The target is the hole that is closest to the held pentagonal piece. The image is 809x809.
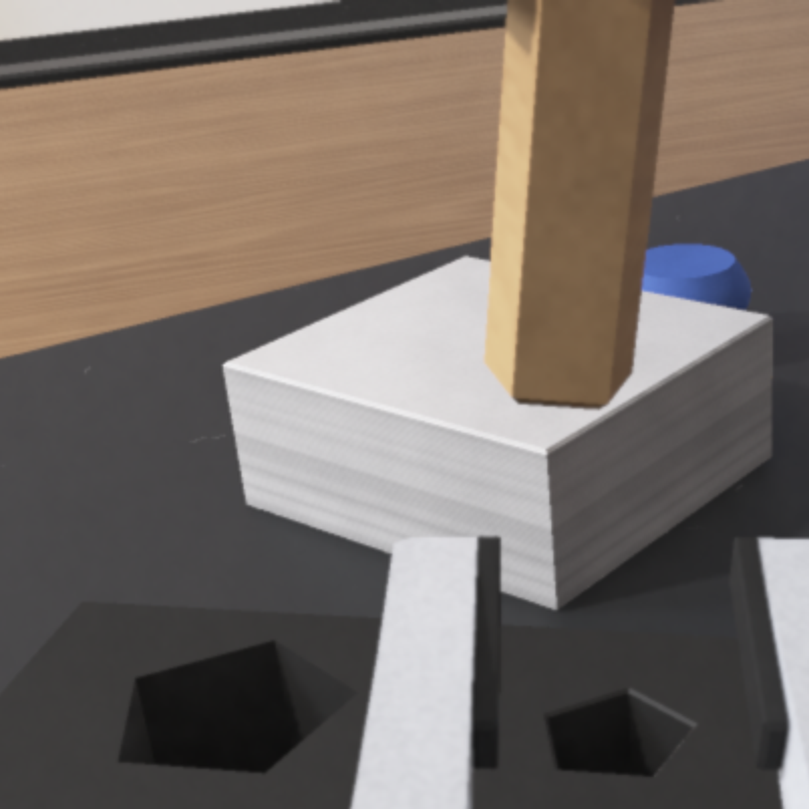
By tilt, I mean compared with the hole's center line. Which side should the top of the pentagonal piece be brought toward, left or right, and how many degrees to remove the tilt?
Left, 8°
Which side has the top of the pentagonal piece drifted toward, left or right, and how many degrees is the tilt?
Right, 8°
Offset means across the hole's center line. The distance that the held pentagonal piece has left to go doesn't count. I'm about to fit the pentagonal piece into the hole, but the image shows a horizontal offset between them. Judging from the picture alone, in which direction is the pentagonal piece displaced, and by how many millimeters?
Left, 4 mm.
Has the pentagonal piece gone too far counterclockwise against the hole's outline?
Yes
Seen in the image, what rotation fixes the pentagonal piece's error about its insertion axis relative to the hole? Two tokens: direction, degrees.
clockwise 12
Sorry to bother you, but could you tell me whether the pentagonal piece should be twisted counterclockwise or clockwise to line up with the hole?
Clockwise
